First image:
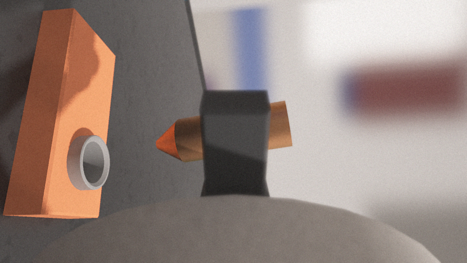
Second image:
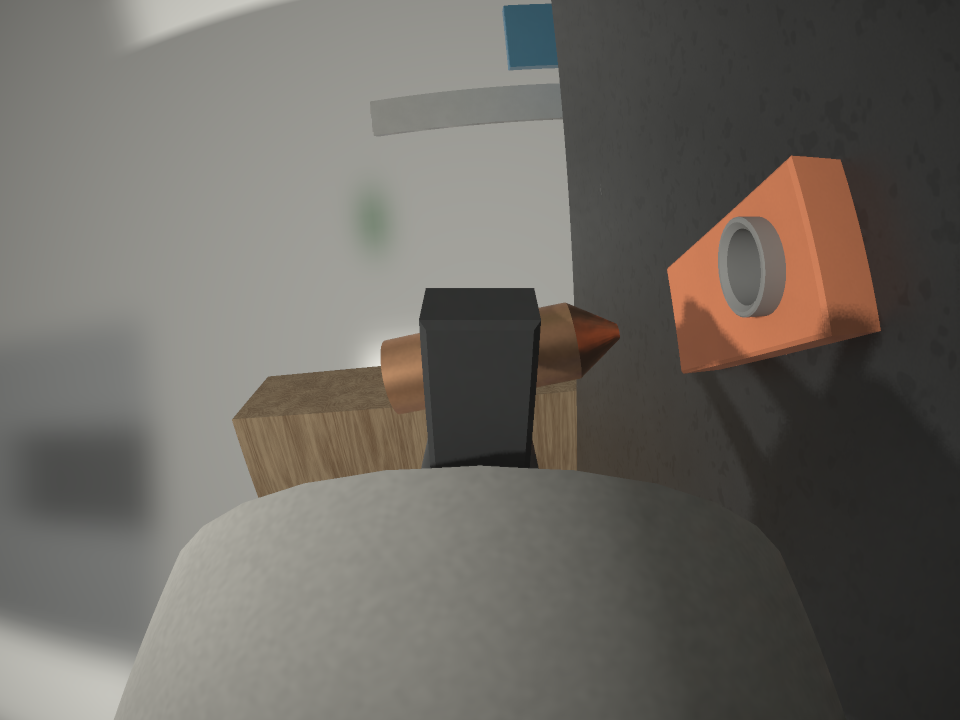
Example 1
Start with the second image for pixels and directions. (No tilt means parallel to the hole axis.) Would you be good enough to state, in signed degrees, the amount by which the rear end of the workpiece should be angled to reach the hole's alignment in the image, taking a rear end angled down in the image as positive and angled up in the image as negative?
-7°

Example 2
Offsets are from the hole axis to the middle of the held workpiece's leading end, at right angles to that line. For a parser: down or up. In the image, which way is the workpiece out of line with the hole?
down

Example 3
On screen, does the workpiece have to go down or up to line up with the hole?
Up

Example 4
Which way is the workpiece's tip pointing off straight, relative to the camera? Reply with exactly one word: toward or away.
toward

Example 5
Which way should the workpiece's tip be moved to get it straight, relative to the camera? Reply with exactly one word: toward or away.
away
